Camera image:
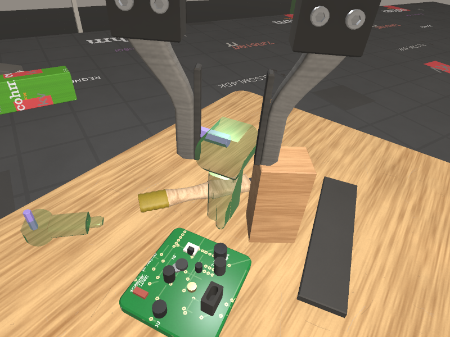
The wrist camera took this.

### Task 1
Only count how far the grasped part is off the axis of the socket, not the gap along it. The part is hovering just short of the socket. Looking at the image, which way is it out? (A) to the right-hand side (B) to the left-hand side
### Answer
A

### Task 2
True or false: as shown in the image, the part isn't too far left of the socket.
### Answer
True

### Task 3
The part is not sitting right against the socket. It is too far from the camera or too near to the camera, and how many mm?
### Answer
Too far from the camera, by 1.9 mm.

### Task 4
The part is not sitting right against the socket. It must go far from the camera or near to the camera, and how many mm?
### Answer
Near to the camera, by 1.9 mm.

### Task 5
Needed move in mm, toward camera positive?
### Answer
1.9 mm

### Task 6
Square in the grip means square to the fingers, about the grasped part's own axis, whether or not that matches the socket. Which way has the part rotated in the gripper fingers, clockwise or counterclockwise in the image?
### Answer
Clockwise

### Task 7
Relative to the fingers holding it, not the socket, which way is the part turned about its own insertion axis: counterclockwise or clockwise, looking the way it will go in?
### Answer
Clockwise

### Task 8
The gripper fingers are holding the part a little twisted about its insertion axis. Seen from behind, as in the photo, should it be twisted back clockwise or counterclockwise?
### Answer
Counterclockwise
